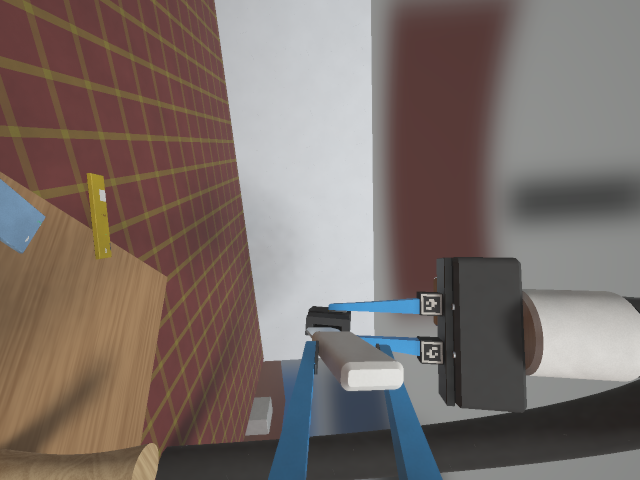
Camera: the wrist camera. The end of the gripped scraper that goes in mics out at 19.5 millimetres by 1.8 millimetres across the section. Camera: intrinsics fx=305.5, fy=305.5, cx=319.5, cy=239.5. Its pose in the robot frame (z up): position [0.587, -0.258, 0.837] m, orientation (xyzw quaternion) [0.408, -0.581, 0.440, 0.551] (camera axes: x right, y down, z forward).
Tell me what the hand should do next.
Tilt the gripped scraper's rear end 16.9 degrees left, pivoting on its tip. Move the gripped scraper 3 mm right and 4 mm down in the image. Then guide it straight in.
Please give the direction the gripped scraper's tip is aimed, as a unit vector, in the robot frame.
[-0.36, -0.91, -0.21]
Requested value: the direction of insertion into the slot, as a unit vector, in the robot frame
[-0.38, -0.92, 0.08]
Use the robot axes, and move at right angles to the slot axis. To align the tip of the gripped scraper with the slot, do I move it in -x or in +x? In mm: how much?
-x, 4 mm
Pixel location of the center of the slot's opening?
[327, 327]
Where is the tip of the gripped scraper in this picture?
[319, 328]
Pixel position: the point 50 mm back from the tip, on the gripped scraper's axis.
[340, 346]
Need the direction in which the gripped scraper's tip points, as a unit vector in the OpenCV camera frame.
[-0.20, 0.10, 0.97]
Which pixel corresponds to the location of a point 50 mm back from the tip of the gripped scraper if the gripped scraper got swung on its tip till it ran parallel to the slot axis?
[309, 347]
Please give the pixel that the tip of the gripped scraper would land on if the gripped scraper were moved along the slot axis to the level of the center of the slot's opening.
[322, 321]
